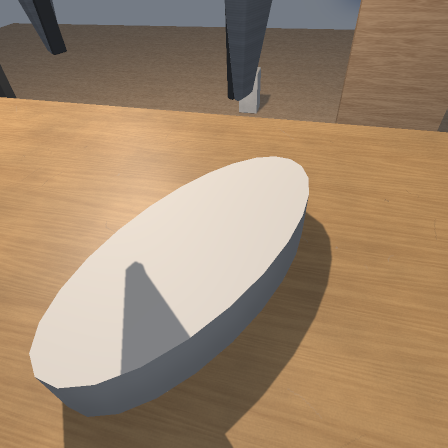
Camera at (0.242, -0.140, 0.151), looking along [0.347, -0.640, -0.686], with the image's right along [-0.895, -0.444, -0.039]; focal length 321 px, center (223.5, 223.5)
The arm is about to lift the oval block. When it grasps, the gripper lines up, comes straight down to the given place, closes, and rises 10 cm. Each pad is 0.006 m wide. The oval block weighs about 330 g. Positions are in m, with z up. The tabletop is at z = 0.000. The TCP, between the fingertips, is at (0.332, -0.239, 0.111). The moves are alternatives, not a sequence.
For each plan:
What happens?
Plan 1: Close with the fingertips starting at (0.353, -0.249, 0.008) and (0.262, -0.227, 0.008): It's held firmly, and lifts cleanly.
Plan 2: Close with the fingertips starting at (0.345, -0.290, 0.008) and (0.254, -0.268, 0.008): It's held firmly, and lifts cleanly.
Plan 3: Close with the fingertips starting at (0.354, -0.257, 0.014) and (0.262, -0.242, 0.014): It's held firmly, and lifts cleanly.
